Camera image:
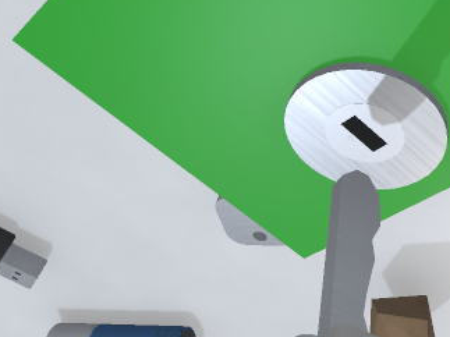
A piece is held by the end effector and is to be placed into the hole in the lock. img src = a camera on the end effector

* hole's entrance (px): [364, 133]
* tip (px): [358, 178]
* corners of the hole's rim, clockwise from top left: [340, 123], [355, 114], [387, 143], [373, 151]
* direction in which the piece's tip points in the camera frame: [0.06, -0.52, 0.85]

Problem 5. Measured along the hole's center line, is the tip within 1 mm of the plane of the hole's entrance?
no
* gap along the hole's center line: 8 mm
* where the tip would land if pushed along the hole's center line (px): [365, 141]
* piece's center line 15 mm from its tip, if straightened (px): [340, 258]

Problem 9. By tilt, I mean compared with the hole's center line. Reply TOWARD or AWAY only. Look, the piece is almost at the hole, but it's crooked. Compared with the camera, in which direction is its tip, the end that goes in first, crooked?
AWAY

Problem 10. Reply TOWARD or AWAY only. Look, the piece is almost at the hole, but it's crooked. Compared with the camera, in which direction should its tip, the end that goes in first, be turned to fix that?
TOWARD

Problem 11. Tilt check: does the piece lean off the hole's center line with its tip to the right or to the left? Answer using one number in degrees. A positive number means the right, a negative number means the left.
-6

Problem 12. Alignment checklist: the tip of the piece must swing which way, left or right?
right

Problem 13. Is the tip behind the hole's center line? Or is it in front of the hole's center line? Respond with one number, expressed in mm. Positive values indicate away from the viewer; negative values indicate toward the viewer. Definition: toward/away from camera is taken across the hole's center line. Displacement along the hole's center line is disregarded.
2

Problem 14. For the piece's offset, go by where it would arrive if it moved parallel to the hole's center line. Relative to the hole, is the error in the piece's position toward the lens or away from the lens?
Away from the lens

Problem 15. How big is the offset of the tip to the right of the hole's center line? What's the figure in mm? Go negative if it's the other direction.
1

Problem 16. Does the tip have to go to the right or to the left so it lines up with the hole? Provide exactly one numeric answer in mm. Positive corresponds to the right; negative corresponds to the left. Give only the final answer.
-1

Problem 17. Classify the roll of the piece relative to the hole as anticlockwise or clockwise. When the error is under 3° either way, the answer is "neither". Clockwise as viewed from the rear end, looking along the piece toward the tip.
anticlockwise

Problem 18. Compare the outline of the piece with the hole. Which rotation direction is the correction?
Clockwise
